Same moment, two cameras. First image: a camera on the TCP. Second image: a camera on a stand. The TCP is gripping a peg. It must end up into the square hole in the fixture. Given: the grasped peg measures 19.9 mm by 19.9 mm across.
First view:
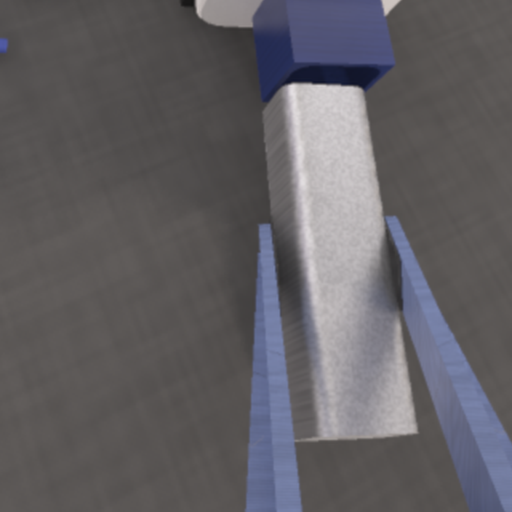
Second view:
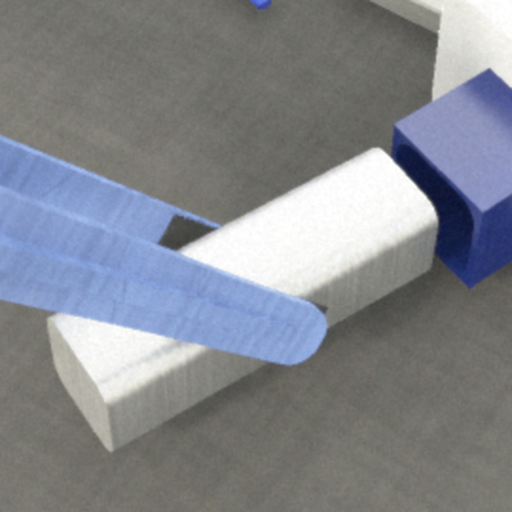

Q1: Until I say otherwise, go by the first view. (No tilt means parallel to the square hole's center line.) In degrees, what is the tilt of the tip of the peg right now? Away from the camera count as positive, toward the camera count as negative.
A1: +2.6°
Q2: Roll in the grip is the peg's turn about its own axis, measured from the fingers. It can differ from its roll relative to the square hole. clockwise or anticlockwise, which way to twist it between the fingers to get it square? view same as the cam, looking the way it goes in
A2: anticlockwise
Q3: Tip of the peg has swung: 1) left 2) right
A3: 2
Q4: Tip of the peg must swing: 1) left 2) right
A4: 1
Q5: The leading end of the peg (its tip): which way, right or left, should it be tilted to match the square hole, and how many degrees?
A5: Left, 1.5°
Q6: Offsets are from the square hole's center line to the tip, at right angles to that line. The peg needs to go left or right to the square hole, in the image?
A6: Right
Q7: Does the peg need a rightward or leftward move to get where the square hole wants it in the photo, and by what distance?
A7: Rightward, 3.8 mm
